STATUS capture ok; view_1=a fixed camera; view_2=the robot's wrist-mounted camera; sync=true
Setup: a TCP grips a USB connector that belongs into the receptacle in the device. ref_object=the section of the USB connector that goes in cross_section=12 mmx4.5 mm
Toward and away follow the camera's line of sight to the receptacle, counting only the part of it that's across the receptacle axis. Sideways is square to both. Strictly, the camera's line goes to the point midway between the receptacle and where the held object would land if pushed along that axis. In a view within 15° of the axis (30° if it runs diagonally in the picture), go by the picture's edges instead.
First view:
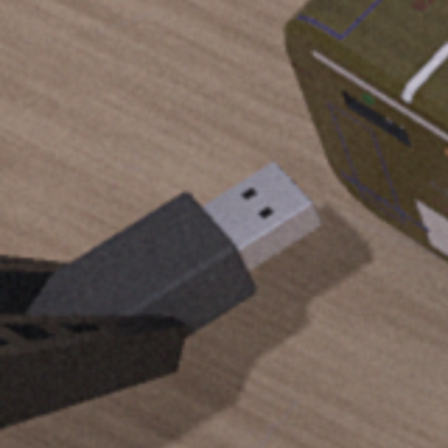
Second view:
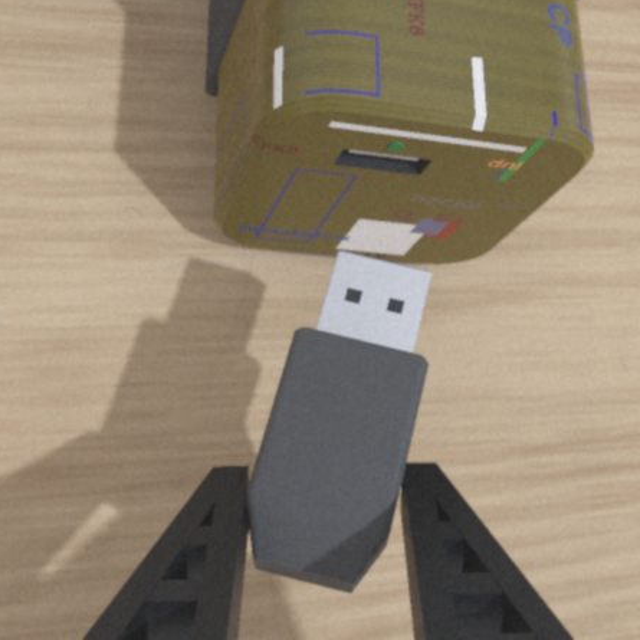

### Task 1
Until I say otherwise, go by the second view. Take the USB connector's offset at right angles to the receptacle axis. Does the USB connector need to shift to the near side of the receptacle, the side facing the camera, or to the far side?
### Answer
far

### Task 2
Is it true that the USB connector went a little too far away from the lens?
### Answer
No

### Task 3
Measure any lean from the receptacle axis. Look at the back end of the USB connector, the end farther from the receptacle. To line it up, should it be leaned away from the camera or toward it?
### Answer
Away

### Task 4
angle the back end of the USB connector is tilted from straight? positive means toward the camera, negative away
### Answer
+6°

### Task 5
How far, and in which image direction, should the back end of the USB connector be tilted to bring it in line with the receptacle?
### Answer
15° to the right

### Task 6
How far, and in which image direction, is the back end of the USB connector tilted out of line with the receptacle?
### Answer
15° to the left

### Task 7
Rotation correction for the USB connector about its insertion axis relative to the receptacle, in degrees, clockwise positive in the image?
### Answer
+16
